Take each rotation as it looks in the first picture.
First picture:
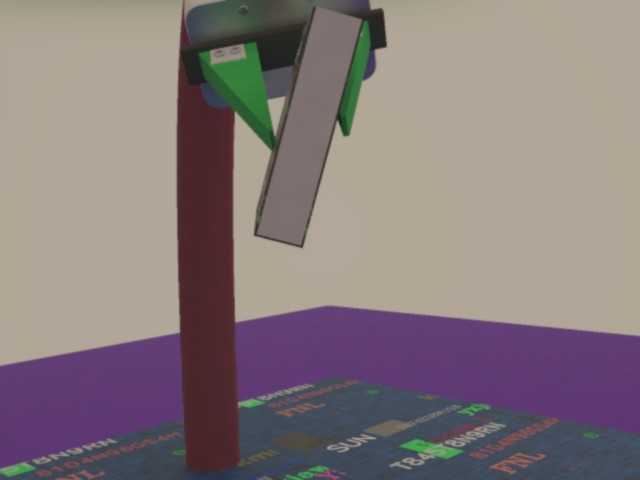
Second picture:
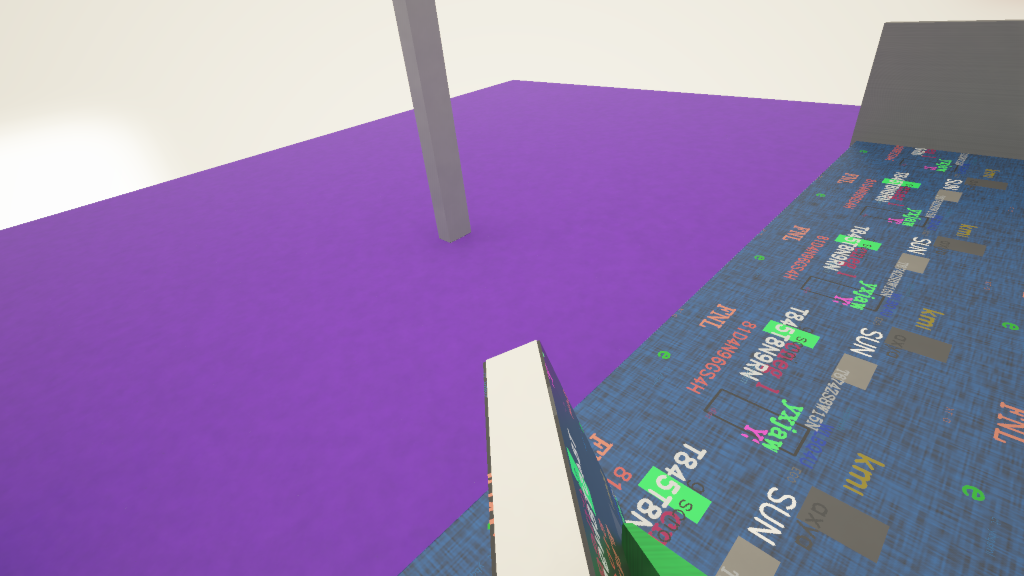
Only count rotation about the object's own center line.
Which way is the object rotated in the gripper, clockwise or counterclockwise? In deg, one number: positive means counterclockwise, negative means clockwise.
-26
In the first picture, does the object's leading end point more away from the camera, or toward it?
toward
